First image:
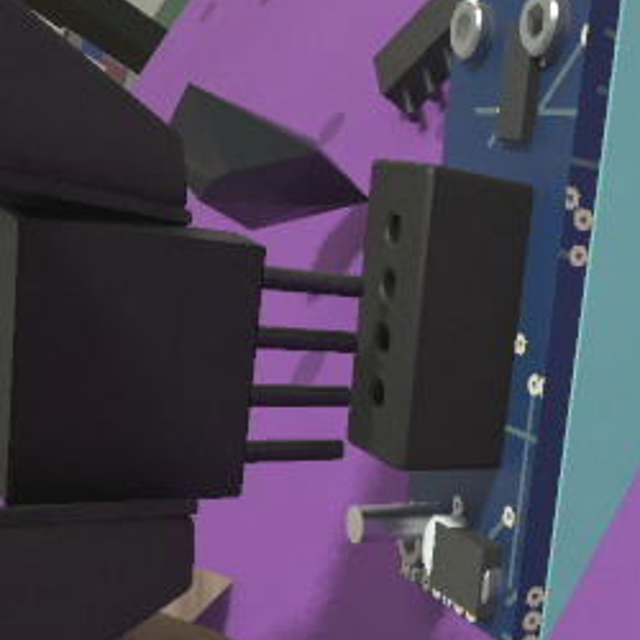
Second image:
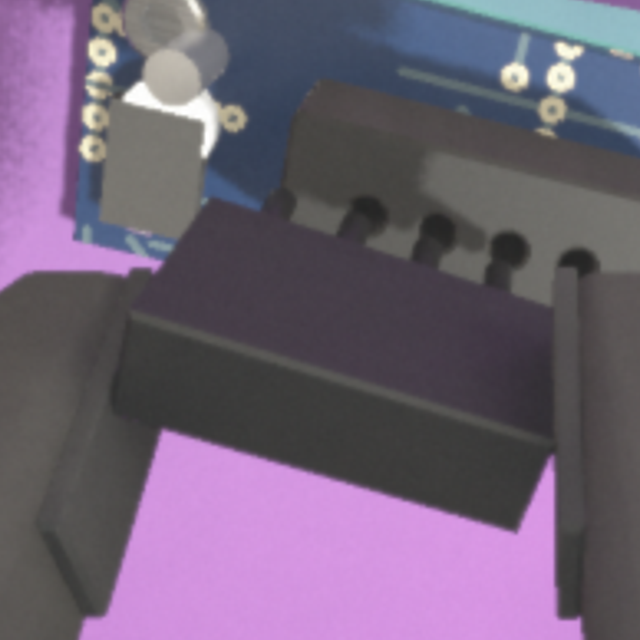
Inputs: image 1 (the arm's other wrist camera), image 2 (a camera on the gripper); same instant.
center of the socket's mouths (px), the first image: [384, 312]
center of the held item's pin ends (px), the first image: [349, 369]
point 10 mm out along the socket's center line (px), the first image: [266, 301]
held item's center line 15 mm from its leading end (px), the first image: [158, 362]
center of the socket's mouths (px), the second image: [472, 242]
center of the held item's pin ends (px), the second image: [392, 237]
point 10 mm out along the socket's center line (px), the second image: [466, 299]
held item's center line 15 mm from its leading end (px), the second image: [360, 339]
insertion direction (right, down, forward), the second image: [0.00, -0.47, 0.88]
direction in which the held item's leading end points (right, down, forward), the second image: [0.02, -0.50, 0.87]
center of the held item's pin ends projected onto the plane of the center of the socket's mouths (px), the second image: [395, 224]
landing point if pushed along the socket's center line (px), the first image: [379, 371]
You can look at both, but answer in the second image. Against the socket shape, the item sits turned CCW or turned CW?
CW
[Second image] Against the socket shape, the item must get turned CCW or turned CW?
CCW
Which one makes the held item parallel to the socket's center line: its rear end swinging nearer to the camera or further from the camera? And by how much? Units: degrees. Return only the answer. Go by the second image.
nearer, 2.3°
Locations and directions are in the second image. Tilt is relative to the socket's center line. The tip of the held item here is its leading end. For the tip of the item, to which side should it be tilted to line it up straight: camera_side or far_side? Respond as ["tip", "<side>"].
["tip", "far_side"]
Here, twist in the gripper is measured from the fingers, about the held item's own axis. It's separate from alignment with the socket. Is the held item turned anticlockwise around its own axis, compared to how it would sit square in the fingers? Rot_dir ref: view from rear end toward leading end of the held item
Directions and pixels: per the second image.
no
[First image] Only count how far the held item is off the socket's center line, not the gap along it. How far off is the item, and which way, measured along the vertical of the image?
5.4 mm toward the bottom
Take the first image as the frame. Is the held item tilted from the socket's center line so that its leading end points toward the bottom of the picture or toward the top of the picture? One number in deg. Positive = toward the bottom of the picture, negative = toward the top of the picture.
-0.9
